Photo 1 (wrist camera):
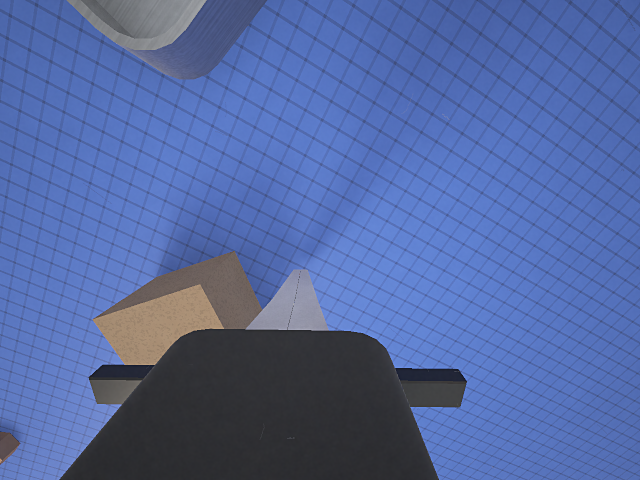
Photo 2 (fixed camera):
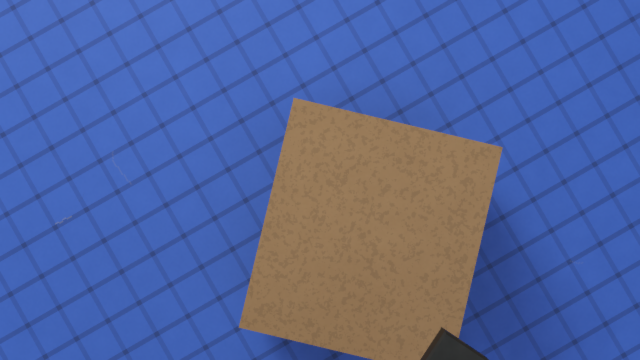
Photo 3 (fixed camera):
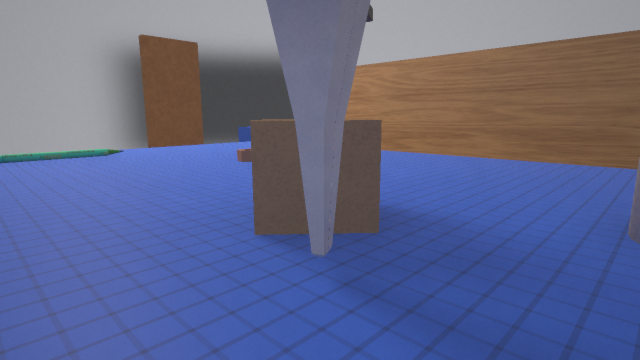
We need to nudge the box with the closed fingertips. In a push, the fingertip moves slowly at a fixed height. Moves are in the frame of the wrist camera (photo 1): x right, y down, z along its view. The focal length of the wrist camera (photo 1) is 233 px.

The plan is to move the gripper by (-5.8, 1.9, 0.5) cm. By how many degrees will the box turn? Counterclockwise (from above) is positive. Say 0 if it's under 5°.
0

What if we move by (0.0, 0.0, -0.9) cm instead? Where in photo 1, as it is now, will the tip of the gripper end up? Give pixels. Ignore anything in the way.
(299, 273)

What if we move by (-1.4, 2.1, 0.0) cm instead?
(280, 300)
